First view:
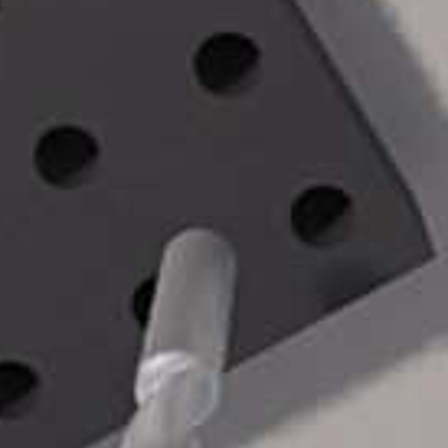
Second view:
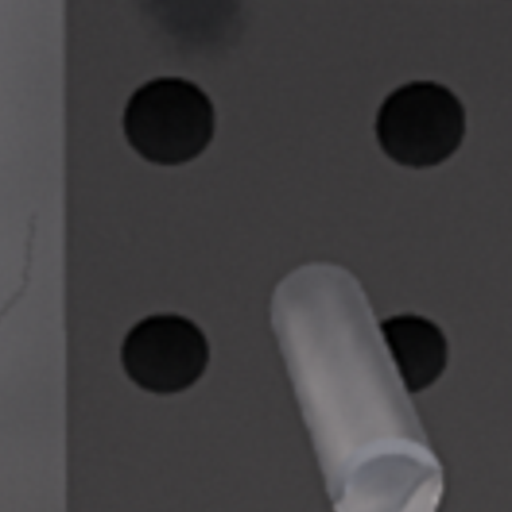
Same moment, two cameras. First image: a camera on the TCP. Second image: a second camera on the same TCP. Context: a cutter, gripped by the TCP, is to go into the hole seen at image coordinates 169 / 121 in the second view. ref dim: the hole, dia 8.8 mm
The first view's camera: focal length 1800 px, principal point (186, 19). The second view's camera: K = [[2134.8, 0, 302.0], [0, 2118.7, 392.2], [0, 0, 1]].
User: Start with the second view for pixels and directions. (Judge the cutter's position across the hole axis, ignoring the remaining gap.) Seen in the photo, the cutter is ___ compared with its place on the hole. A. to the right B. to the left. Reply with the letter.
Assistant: A

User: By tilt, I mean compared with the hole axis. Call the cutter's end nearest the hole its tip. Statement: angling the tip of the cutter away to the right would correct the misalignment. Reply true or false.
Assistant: true

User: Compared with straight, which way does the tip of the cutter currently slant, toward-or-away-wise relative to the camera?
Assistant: Toward the camera

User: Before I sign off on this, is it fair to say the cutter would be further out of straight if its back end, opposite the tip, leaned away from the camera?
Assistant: Yes

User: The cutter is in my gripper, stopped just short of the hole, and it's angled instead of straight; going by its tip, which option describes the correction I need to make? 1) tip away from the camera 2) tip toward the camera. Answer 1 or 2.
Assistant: 1

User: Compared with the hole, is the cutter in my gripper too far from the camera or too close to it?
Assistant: It's too far from the camera.

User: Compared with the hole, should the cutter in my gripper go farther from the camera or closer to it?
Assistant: It should go closer to the camera.
